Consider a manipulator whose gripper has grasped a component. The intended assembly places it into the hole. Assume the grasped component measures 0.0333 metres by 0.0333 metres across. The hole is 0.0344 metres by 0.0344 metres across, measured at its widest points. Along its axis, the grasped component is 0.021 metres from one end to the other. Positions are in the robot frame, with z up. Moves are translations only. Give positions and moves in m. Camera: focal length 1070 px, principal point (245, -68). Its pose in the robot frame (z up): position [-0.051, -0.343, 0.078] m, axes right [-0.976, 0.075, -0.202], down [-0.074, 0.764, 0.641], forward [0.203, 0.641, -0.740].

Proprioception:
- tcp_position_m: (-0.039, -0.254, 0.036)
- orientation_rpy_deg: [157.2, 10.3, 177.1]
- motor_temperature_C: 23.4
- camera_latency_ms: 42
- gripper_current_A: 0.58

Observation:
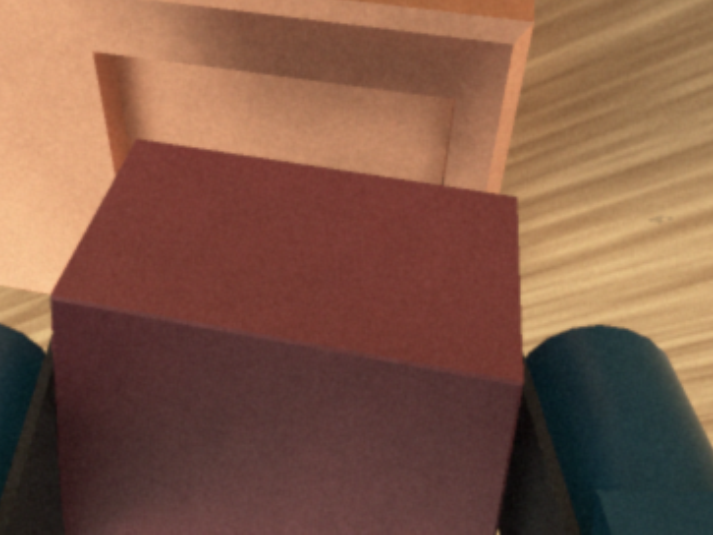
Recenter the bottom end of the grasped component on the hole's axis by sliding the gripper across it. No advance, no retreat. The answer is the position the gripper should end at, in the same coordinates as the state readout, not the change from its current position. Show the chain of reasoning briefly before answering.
Now at (-0.039, -0.254, 0.036)
Move by (0.006, 0.000, 0.000)
x: -0.039 + 0.006 = -0.033
y: -0.254 + 0.000 = -0.254
z: 0.036 + 0.000 = 0.036
So: (-0.033, -0.254, 0.036)
